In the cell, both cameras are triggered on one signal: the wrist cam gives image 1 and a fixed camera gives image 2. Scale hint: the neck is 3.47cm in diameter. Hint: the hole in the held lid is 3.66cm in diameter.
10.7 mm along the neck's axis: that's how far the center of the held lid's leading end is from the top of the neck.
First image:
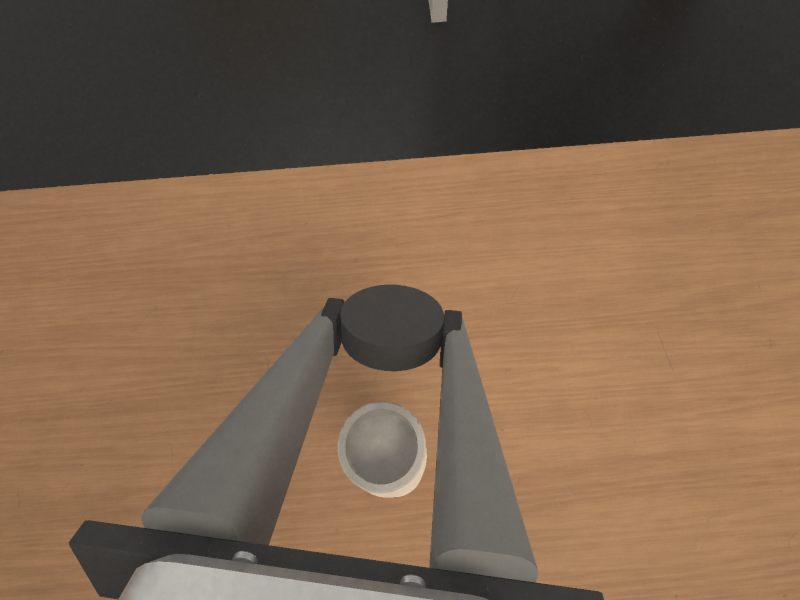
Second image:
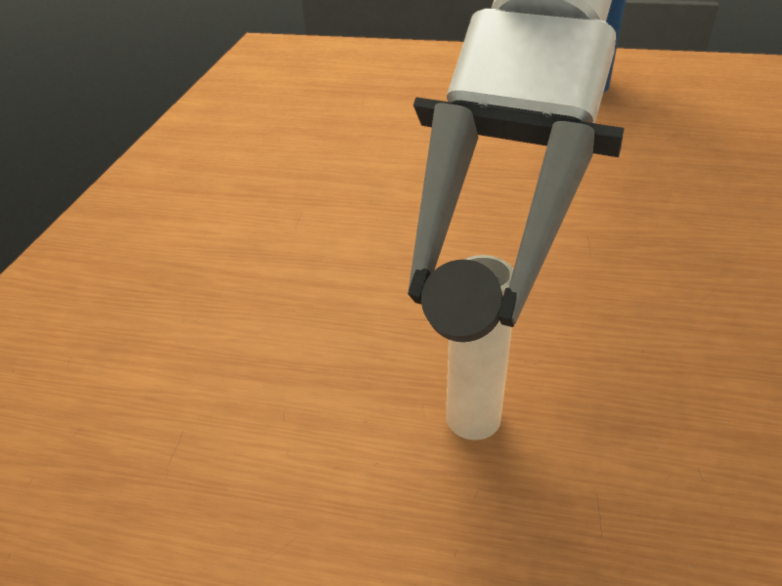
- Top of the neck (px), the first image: (381, 445)
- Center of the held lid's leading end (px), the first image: (391, 336)
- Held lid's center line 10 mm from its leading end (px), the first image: (392, 317)
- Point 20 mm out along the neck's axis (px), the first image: (377, 439)
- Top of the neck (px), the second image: (484, 272)
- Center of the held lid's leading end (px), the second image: (464, 304)
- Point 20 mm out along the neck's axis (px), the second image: (486, 244)
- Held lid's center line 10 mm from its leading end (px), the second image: (461, 298)
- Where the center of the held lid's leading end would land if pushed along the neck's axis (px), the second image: (463, 319)
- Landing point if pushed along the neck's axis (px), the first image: (392, 344)
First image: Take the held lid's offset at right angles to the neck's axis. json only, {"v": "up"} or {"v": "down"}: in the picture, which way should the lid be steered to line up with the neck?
{"v": "down"}
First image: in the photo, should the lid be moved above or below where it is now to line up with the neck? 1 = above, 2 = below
2
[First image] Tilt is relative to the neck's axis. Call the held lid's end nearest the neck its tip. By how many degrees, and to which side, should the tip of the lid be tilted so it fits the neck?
3.7° to the right
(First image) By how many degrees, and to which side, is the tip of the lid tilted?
3.7° to the left
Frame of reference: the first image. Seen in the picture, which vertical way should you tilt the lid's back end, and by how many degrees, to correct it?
Down, 31.9°
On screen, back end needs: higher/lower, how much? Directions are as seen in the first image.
Lower, 31.9°
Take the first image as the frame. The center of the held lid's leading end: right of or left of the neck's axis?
Right
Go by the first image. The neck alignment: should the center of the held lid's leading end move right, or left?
Left
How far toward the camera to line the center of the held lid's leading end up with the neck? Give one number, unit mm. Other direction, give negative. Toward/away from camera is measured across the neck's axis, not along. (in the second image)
-40.1
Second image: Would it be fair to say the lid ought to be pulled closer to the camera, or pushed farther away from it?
pushed
